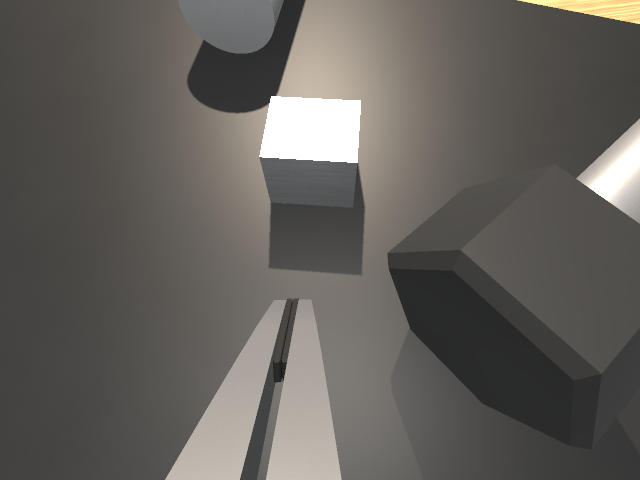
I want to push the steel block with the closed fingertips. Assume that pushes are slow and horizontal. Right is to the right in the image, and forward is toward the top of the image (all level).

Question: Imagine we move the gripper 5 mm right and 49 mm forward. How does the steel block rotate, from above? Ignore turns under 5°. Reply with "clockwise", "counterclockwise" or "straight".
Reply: straight

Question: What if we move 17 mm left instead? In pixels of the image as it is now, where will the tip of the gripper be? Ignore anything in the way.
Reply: (234, 308)
